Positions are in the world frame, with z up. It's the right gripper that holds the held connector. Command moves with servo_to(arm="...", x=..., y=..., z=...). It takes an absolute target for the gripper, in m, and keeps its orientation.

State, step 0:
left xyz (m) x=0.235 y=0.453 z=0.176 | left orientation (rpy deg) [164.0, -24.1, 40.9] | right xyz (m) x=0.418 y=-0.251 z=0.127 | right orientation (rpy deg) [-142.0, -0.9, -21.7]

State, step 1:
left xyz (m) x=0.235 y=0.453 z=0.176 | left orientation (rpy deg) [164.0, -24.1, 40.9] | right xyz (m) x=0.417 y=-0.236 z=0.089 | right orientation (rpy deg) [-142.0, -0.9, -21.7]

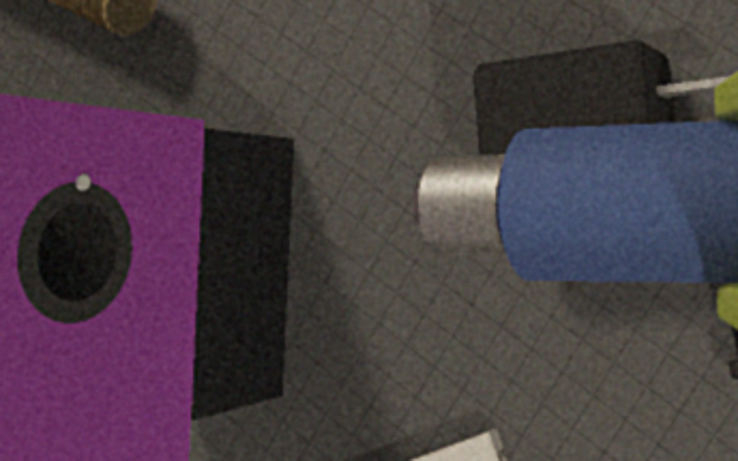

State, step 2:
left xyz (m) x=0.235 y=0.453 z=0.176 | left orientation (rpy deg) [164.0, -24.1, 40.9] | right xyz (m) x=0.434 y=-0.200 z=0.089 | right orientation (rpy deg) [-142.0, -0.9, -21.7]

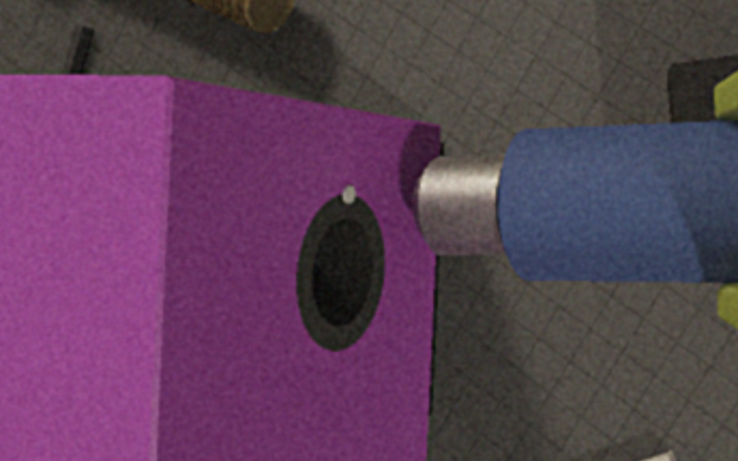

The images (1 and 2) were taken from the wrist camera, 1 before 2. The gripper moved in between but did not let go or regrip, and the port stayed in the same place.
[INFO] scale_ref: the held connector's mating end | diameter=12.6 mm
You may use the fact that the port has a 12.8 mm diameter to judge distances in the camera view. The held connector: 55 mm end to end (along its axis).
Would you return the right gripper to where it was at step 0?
servo_to(arm="right", x=0.418, y=-0.251, z=0.127)

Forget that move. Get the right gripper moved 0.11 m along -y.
servo_to(arm="right", x=0.434, y=-0.310, z=0.089)
